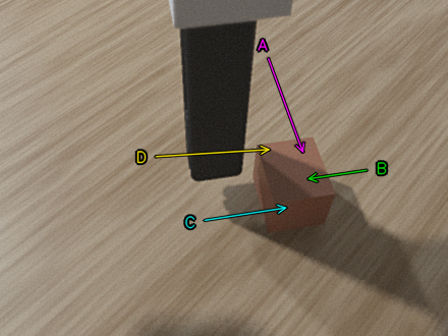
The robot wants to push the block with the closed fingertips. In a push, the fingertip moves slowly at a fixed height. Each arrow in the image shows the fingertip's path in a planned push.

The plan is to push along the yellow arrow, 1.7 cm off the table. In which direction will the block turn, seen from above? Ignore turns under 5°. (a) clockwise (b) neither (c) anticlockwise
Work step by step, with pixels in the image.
The push goes from [155, 156] to [268, 149].
In the image, it goes mostly right.
The center of mass is at [290, 184]. Projected to the push's height, it's at [292, 176].
The push's line passes above the center of mass.
Pushing right, above the center of mass, turns it clockwise.
Answer: a
